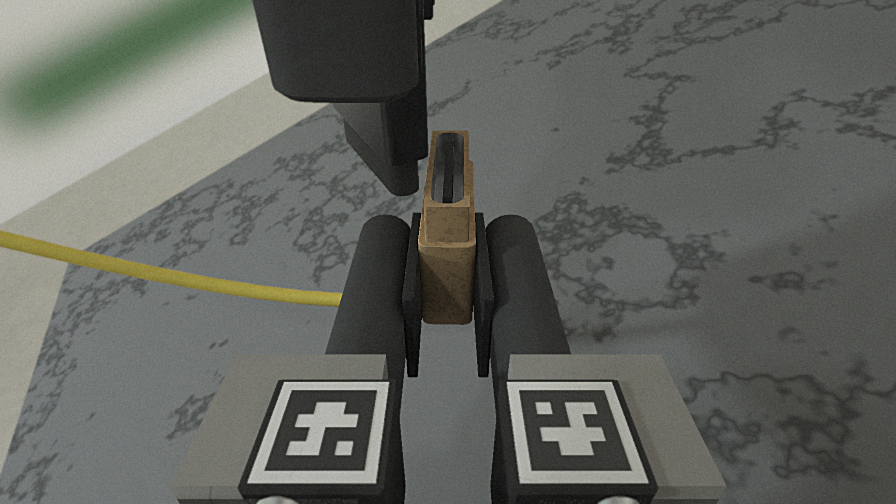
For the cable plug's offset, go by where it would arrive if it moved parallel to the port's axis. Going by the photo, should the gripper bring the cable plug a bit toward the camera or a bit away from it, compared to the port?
A bit toward the camera, 1.8 mm.
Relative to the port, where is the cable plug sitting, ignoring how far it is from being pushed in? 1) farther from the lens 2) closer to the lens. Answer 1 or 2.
1
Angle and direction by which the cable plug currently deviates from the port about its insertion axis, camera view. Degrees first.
30° counterclockwise
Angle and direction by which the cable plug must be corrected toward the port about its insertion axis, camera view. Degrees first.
30° clockwise
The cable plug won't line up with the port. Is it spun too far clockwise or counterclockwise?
It's spun 30° too far counterclockwise.
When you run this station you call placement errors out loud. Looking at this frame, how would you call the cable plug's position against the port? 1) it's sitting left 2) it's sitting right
1
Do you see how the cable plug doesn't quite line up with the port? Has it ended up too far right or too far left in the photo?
It's ended up too far left.
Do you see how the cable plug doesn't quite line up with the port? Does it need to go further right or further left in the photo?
It needs to go further right.
